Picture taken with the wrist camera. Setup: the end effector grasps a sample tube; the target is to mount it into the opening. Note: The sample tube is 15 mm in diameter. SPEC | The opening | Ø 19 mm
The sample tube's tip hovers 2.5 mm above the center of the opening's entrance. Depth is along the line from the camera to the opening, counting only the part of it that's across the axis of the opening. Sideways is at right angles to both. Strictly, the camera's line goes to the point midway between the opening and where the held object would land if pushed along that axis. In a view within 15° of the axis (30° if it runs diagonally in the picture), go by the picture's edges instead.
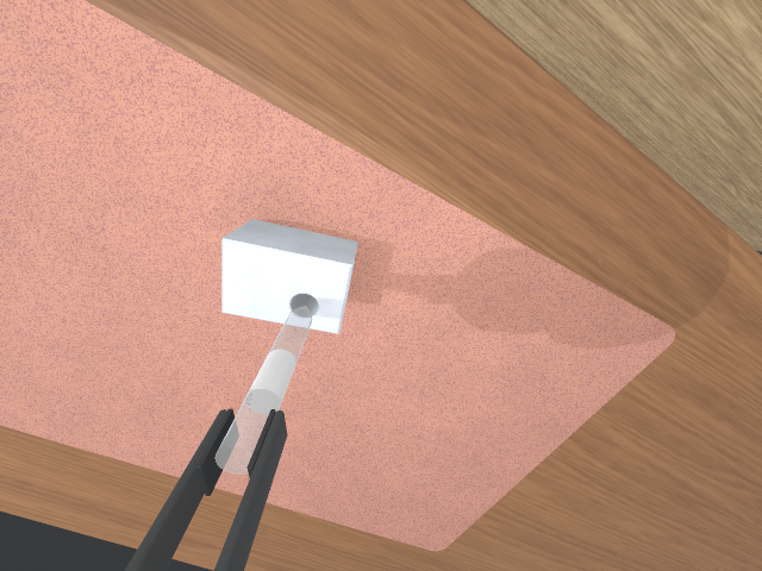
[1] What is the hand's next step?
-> It's lined up and straight, so slide it straight in.
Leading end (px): x=305, y=308
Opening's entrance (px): x=304, y=306
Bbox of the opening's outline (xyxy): [290, 294, 318, 318]
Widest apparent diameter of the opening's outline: 28 px
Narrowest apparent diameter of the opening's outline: 24 px
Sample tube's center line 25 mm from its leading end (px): x=295, y=328
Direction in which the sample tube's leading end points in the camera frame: [-0.01, -0.42, 0.91]
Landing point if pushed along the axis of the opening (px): x=305, y=306
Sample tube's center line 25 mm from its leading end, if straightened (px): x=295, y=328
